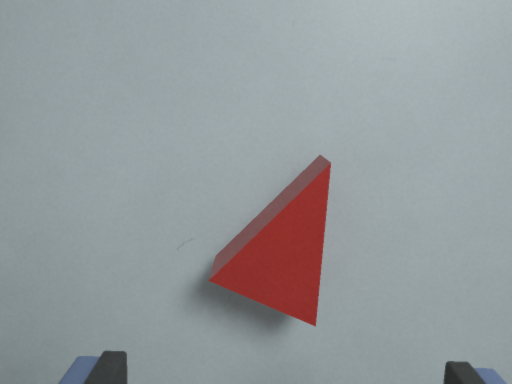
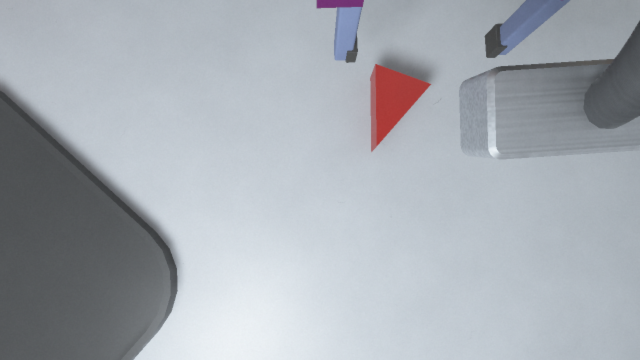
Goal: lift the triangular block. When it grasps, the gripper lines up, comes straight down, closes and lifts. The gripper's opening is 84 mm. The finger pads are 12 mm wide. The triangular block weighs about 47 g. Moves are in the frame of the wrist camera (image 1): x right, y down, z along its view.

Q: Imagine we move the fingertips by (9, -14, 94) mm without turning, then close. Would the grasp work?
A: Yes.
